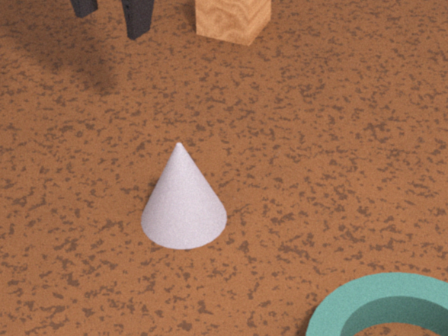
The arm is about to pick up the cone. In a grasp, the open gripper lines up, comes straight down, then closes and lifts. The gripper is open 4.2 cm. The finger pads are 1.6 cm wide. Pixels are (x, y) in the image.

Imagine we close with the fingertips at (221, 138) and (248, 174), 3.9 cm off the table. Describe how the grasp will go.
The fingers miss it, and close on air.
